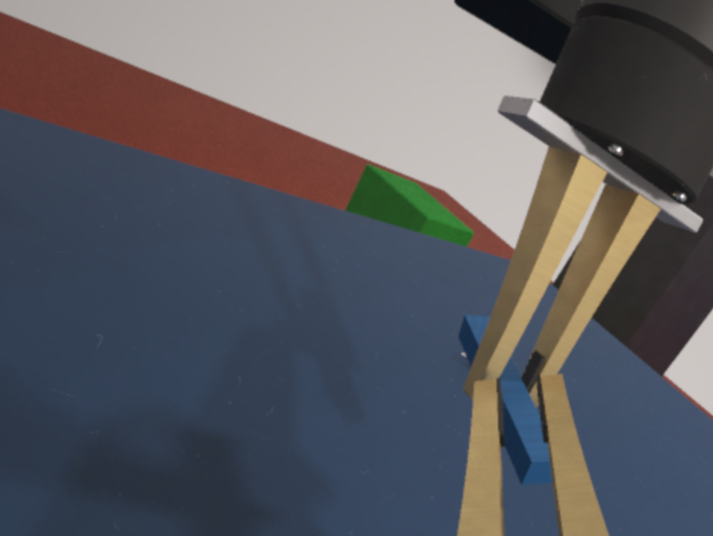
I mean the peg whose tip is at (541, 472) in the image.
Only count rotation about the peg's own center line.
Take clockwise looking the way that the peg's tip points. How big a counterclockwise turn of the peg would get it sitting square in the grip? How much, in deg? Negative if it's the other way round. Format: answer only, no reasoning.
17
